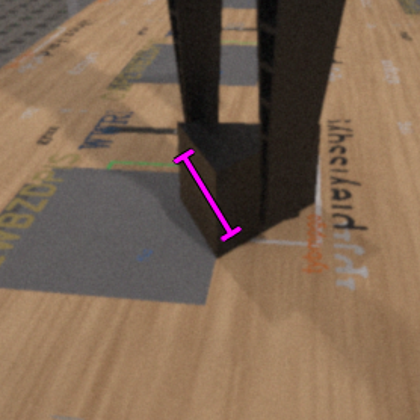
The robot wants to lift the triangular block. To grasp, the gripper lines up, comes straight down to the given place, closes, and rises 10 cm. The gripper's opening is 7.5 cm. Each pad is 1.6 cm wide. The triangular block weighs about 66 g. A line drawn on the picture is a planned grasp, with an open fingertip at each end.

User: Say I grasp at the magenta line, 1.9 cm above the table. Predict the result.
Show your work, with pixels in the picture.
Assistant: Open fingertips: (183, 156) and (231, 233)
Way in: clear.
The fingers overlap it by 2.4 cm from their tips.
Width at the pads: 5.4 cm
Once gripped, the pads press on it head-on.
Weight: about 66 g
Center of mass: (238, 179), 1.8 cm horizontally from the middle of where it's gripped
The pads can hold that.
Answer: It's held firmly, and lifts cleanly.
